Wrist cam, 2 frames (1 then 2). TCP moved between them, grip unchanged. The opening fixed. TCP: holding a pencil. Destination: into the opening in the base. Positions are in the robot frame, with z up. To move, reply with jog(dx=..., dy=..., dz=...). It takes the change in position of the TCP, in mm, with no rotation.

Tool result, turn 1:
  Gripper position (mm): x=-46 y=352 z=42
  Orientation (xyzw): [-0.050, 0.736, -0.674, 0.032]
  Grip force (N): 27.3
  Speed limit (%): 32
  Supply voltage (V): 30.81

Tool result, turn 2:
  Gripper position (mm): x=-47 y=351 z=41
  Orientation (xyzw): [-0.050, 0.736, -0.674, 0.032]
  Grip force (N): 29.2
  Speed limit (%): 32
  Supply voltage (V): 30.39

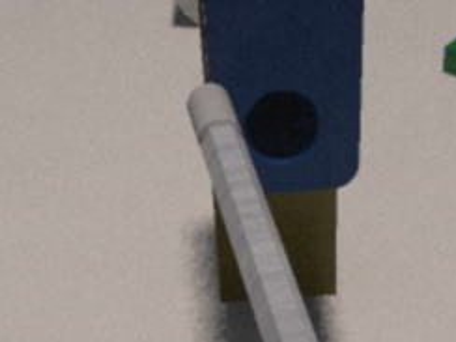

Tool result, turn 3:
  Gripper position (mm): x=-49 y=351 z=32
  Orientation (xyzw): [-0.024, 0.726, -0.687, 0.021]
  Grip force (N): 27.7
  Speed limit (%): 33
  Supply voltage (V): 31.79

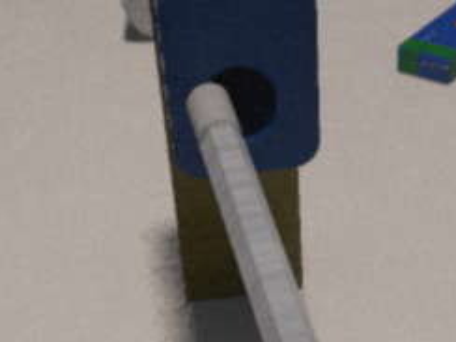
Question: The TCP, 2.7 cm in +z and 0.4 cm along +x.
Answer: jog(dx=4, dy=0, dz=27)

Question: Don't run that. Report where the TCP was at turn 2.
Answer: x=-47 y=351 z=41
